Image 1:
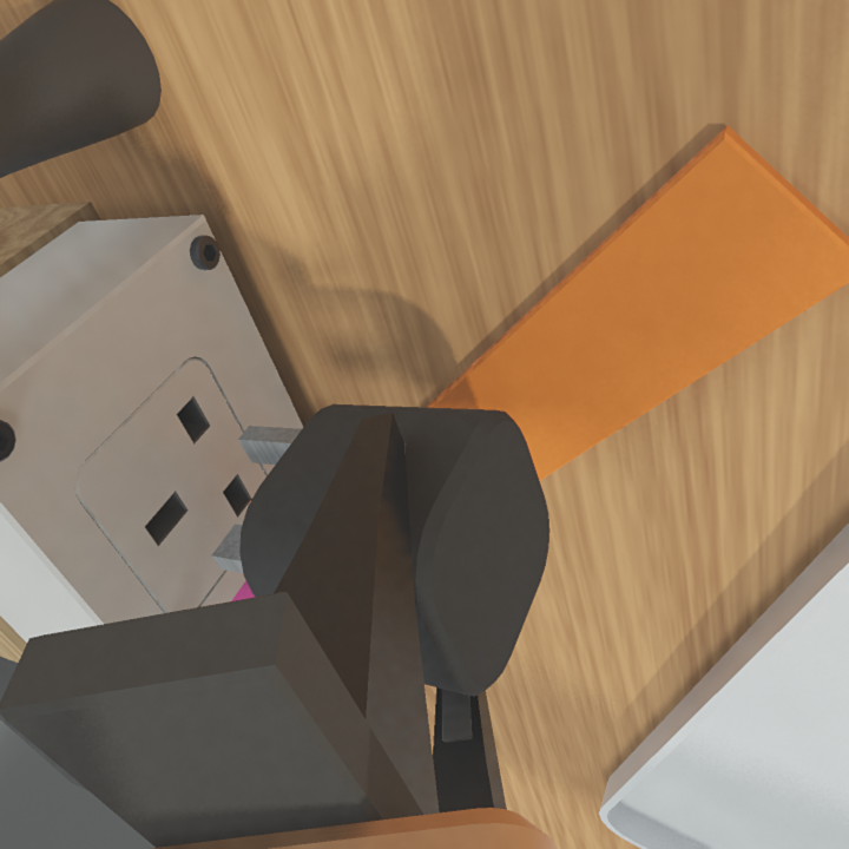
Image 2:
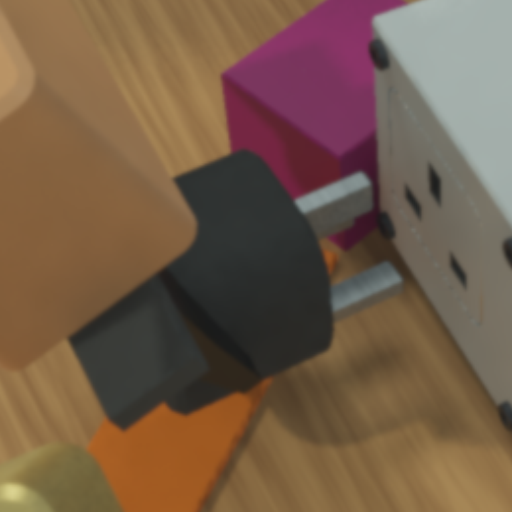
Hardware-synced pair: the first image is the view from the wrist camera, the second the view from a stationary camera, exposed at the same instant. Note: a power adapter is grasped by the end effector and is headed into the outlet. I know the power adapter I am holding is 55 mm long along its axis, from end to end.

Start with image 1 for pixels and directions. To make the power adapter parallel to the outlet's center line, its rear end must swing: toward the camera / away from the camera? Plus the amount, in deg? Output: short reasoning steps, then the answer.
If it were straight, the power adapter would be seen about 50° from end-on
It's seen about 47° from end-on
Its rear end leans 50 - 47 = 3° toward the camera, so its tip points away from the camera
Answer: away, 3°

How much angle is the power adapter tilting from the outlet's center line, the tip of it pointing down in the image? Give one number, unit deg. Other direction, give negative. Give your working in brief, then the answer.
Tip at [247, 517]
50 mm back along its center line: [470, 548]
If it were straight, that would be at [475, 559]
The difference has a component of 10.0 px up in the image
At about 6.05 px/mm, that's 10.0 / 6.05 = 1.7 mm
Its rear end leans asin(1.7 / 50) = 2° that way, so its tip points down in the image
Answer: 2

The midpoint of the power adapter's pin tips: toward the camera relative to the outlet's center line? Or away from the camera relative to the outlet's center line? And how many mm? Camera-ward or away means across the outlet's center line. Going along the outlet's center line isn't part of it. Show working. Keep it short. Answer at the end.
Image 1: tip at [247, 517], outlet at [189, 491]
Image 2: tip at [370, 213], outlet at [435, 207]
Let g be the gap along the axis, d the offset away from image 1's camera, and s the offset downward in image 1
s ≈ 3.0 mm
In image 1 it looks 11.9 mm out along the axis: 0.72 g + 0.7 d - 0.01 s = 11.9
In image 2 it looks 13.4 mm out along the axis: 0.96 g + 0.28 d - 0.08 s = 13.4
Solving: g = 13.2 mm, d = 3.5 mm
Answer: away, 3.5 mm

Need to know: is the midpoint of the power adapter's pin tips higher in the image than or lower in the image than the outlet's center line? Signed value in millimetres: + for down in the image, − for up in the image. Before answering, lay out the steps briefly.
Tip at [247, 517], outlet at [189, 491]
Gap along the axis ≈ 13.3 mm
Pushed straight in, it lands at [198, 508]
Its miss has a component of 15.0 px down in the image
Scale that way ≈ 4.93 px/mm
Offset = 15.0 / 4.93 = 3.0 mm
Answer: 3.0

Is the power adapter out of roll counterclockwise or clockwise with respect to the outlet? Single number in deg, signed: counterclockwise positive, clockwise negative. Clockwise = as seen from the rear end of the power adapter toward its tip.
1
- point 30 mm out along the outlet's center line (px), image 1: [308, 511]
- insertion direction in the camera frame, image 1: [-0.88, -0.09, 0.48]
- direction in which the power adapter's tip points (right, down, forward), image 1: [-0.86, -0.04, 0.52]
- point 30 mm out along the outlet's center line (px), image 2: [307, 256]
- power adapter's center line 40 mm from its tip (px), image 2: [200, 287]
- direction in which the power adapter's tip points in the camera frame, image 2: [0.85, -0.40, 0.35]
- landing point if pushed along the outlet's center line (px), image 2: [425, 192]

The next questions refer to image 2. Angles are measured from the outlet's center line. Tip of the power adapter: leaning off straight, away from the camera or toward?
Away
